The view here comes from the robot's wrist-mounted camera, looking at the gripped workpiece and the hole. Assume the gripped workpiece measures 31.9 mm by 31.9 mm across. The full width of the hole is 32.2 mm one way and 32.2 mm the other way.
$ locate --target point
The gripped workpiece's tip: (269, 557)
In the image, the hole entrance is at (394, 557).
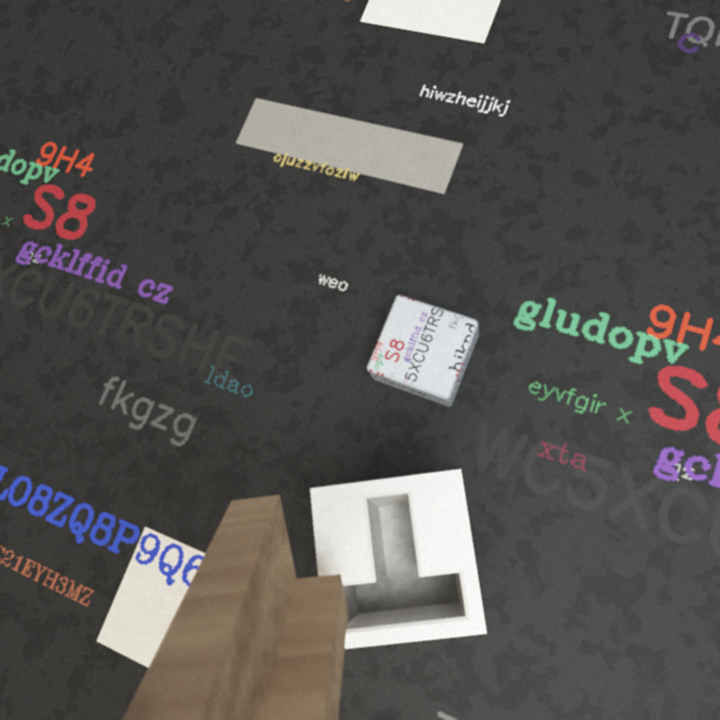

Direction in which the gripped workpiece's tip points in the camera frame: [0.04, -0.26, 0.97]
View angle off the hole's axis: 3°
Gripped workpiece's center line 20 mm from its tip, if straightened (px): (246, 559)
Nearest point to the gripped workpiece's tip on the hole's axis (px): (389, 559)
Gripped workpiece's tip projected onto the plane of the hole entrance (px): (289, 556)

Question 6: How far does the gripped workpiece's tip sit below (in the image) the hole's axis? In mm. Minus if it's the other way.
-0.4

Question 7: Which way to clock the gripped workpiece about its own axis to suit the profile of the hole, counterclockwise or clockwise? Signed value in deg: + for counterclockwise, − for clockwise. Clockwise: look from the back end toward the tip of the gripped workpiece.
0

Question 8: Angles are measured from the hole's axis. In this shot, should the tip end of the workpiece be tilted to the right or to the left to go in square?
It should be tilted to the right.

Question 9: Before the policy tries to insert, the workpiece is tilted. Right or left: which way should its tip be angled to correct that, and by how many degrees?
Right, 3 degrees

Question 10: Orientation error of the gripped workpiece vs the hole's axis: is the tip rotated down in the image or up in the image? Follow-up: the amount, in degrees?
30° up

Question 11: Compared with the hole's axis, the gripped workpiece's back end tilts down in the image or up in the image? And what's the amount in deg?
30° down
